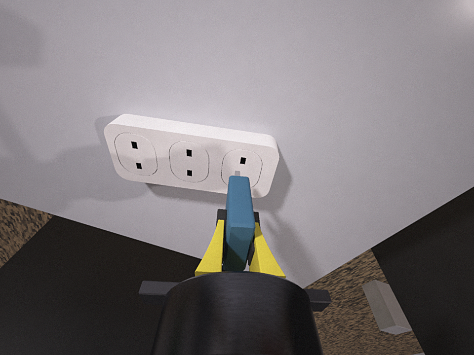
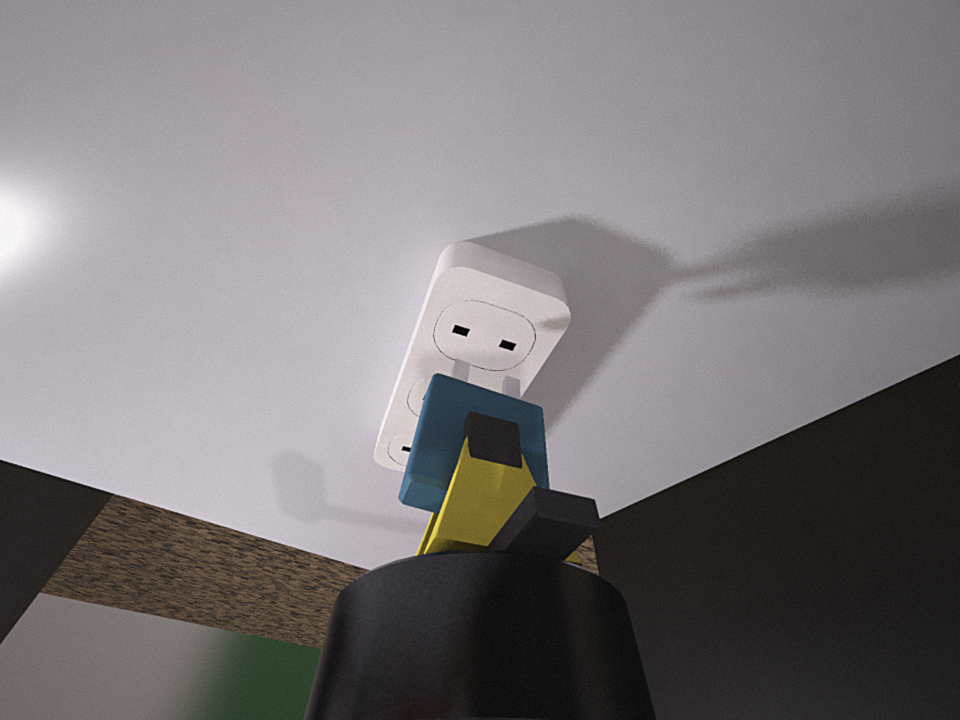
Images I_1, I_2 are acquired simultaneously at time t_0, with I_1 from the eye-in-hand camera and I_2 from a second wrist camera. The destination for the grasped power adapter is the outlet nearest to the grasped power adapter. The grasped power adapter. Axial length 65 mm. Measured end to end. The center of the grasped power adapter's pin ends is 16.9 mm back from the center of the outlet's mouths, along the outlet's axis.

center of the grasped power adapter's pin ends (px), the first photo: (235, 184)
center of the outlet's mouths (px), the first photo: (241, 170)
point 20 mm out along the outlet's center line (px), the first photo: (240, 185)
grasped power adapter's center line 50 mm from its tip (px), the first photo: (237, 230)
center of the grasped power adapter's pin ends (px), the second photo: (486, 371)
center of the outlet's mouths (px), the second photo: (484, 338)
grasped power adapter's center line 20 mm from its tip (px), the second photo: (483, 404)
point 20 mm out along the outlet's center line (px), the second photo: (483, 369)
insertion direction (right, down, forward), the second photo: [0.02, -0.67, 0.74]
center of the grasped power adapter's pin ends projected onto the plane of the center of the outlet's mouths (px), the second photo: (487, 345)
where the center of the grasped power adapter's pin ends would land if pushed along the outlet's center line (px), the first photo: (236, 172)

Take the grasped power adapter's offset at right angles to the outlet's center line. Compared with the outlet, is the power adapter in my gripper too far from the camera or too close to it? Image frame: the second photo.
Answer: It's too far from the camera.

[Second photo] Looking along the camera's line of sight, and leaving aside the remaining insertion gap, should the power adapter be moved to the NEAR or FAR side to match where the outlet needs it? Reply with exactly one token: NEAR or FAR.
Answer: NEAR

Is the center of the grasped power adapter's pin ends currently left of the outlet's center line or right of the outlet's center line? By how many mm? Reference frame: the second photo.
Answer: right, 1.2 mm

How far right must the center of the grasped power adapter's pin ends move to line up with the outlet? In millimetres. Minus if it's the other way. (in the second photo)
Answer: -1.2

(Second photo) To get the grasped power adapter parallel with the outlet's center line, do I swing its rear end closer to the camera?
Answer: no

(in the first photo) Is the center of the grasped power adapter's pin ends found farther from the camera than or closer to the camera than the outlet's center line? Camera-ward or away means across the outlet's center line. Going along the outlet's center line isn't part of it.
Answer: farther

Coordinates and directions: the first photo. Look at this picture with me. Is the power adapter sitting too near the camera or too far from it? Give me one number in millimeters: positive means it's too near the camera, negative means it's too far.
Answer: -2.4 mm
